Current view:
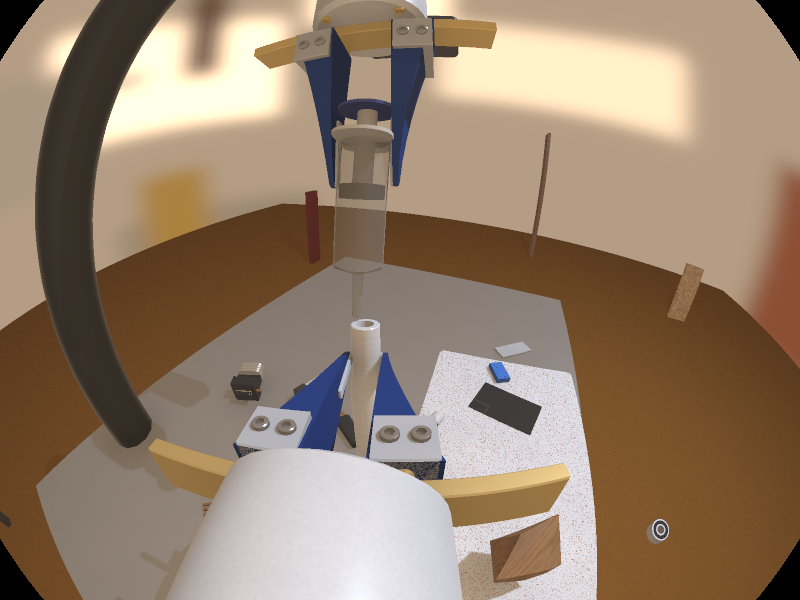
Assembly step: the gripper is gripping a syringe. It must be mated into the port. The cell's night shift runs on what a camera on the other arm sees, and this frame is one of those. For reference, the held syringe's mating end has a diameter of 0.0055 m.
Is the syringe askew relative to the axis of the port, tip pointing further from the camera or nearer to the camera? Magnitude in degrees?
0.5° further

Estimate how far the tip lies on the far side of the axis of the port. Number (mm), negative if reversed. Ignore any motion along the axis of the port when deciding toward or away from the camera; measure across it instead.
5.3

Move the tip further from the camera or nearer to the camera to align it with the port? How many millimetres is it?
5.3 mm nearer

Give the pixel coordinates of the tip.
(356, 316)

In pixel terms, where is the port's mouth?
(365, 323)

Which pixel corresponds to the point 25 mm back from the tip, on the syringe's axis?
(358, 264)

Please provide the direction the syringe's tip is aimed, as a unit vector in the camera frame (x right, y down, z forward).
[-0.07, 0.96, 0.28]

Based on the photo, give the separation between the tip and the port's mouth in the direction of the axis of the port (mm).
2.0
